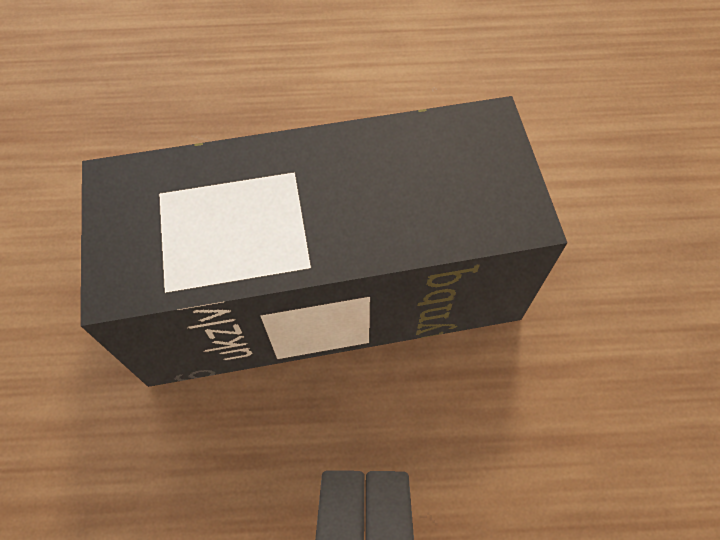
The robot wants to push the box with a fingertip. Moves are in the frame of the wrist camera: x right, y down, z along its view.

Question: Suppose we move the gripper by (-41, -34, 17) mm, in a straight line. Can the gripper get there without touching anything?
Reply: No.
